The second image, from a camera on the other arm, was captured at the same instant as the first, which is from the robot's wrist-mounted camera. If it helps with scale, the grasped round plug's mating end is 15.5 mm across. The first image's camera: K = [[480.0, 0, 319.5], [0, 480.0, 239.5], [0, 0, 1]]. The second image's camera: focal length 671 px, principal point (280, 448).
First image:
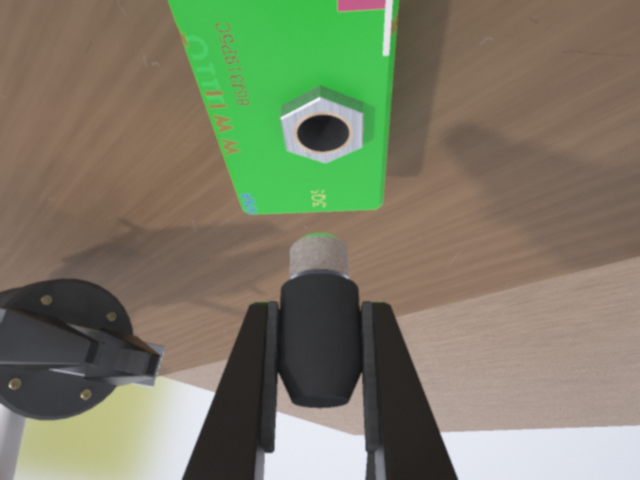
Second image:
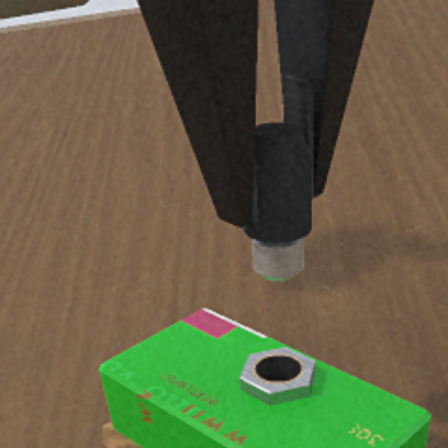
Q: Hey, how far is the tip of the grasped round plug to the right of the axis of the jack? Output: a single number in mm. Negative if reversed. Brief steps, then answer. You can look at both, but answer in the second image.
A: Tip at (278, 272), jack at (278, 368)
Gap along the axis ≈ 37.2 mm
Pushed straight in, it lands at (281, 373)
Its miss has a component of 2.7 px to the right
Scale that way ≈ 2.91 px/mm
Offset = 2.7 / 2.91 = 0.9 mm
=> 0.9
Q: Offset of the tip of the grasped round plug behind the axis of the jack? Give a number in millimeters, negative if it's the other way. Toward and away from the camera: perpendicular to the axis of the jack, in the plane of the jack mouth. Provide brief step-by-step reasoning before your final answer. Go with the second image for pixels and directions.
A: The second image: tip at (278, 272), jack at (278, 368)
The first image: tip at (319, 243), jack at (323, 133)
Let g be the gap along the axis, d the offset away from the second image's camera, and s the offset to the right in the second image
s ≈ 0.9 mm
In the second image it looks 28.9 mm out along the axis: 0.82 g + 0.57 d = 28.9
In the first image it looks 28.6 mm out along the axis: 0.72 g - 0.49 d + 0.49 s = 28.6
Solving: g = 37.2 mm, d = -2.8 mm
=> -2.8
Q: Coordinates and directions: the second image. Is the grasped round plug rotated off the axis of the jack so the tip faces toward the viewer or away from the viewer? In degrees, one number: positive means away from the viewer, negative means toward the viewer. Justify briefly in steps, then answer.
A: Tip at (278, 272)
30 mm back along its center line: (276, 172)
If it were straight, that would be at (276, 172)
The difference has a component of 0.1 px away from the viewer
At about 1.3 px/mm, that's 0.1 / 1.3 = 0.1 mm
Its back end leans asin(0.1 / 30) = 0° that way
=> 0
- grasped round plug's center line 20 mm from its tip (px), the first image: (319, 313)
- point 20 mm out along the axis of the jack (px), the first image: (323, 186)
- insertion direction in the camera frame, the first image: [0.00, -0.85, 0.52]
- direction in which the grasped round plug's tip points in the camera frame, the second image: [0.02, 0.75, 0.66]
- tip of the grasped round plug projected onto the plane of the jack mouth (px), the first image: (319, 139)
